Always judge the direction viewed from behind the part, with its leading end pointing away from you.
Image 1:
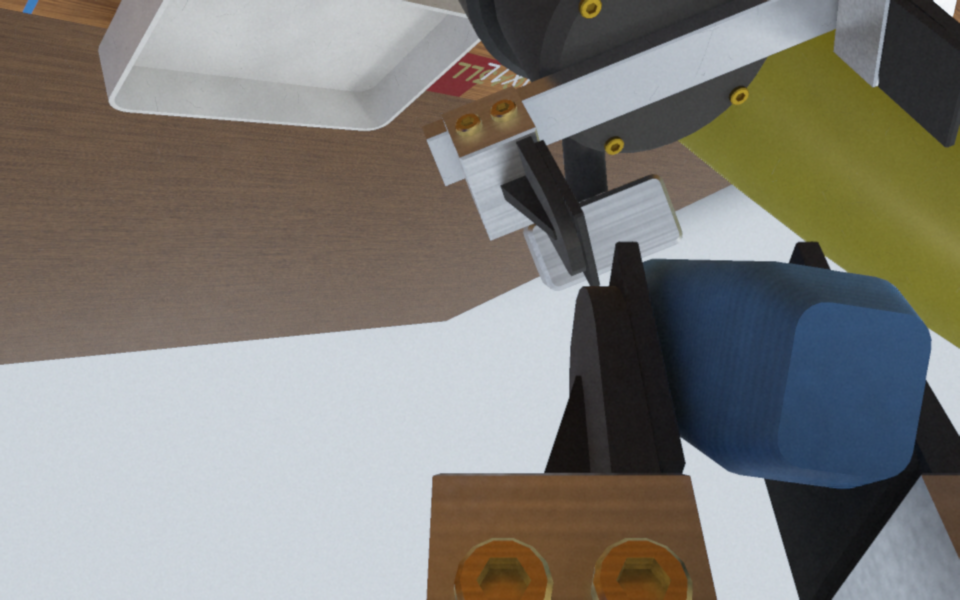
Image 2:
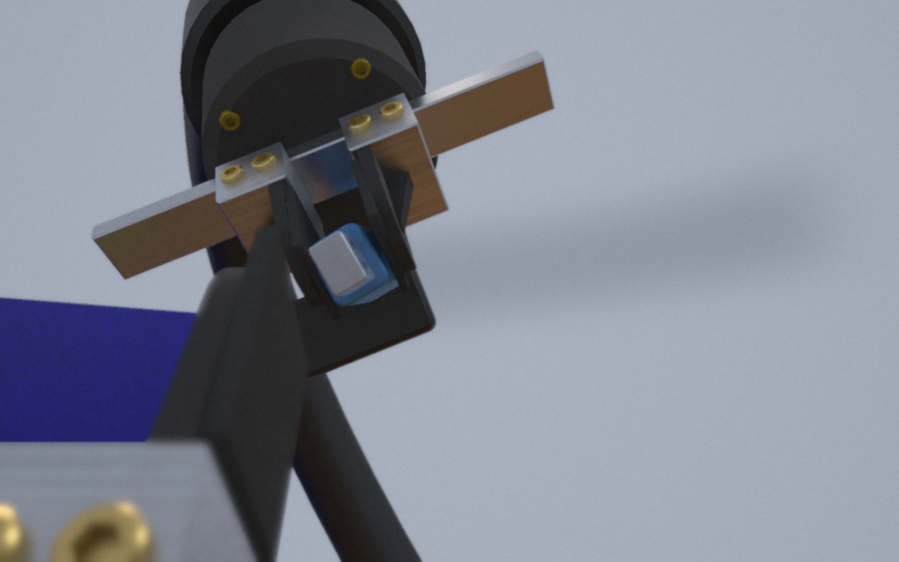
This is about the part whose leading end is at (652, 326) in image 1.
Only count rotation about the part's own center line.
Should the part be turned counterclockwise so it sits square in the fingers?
yes

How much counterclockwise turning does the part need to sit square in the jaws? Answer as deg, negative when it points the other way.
9
